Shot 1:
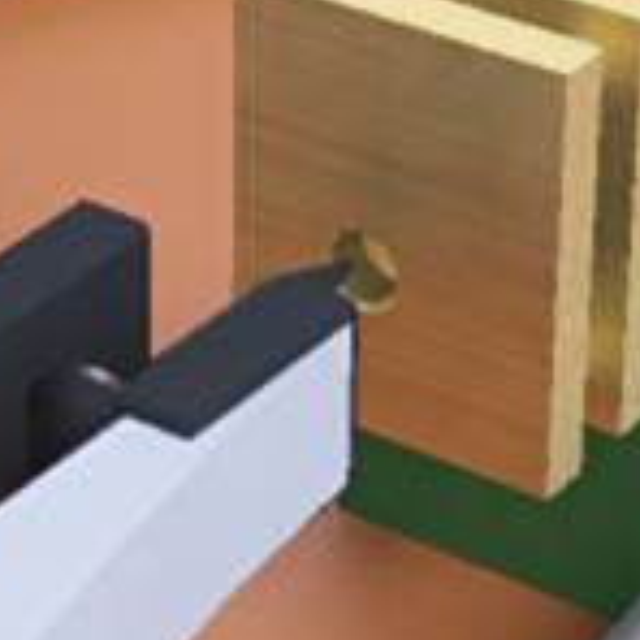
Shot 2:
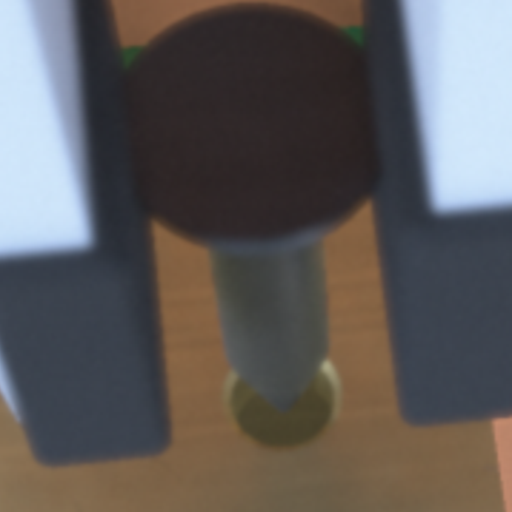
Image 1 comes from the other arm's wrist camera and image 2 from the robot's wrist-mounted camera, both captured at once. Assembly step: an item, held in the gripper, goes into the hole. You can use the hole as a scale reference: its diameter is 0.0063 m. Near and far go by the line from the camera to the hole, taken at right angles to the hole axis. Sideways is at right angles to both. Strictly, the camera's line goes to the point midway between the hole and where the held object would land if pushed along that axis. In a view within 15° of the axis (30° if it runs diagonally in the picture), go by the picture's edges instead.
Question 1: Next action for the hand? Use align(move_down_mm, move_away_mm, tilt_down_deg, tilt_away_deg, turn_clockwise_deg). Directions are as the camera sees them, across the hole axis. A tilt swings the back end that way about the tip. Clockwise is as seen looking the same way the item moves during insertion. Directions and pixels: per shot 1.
align(0.9, 0.9, 0, 0, 0)
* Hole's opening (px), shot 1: (360, 270)
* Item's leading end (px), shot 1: (347, 264)
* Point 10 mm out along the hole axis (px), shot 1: (287, 323)
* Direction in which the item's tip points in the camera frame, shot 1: [0.60, -0.33, 0.73]
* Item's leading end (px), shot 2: (284, 405)
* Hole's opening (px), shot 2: (282, 396)
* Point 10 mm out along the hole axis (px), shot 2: (274, 325)
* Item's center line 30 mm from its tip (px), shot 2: (255, 154)
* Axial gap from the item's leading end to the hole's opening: 2 mm
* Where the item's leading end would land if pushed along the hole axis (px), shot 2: (285, 416)
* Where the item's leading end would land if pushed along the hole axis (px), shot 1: (360, 255)
